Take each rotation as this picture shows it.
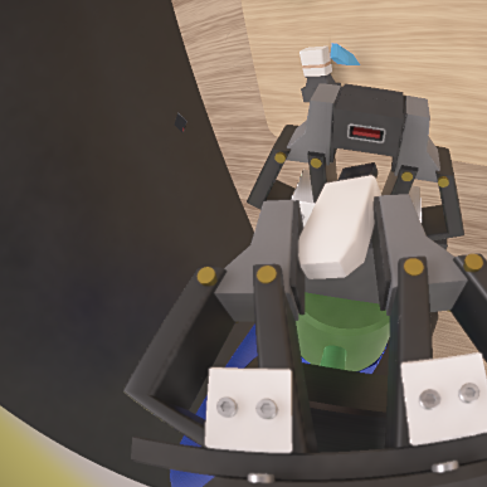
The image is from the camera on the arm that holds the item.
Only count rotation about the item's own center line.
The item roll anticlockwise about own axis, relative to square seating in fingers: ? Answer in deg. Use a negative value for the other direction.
19
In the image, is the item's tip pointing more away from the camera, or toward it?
away
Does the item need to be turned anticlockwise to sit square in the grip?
no
